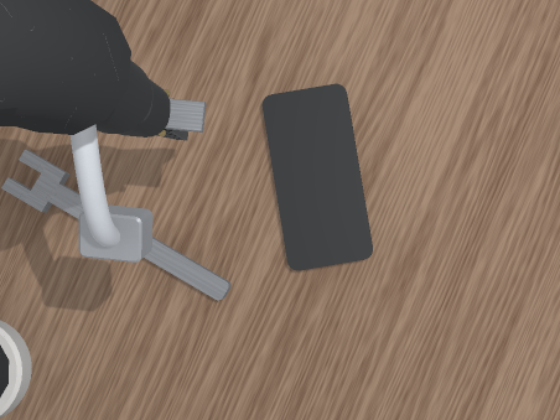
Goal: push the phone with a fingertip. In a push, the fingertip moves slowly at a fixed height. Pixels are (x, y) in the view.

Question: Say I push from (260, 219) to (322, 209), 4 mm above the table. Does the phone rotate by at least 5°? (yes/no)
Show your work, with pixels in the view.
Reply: In the view, it goes mostly right.
The center of mass is at (317, 177).
The push's line passes below the center of mass.
Pushing right, below the center of mass, turns it counterclockwise.
Answer: yes
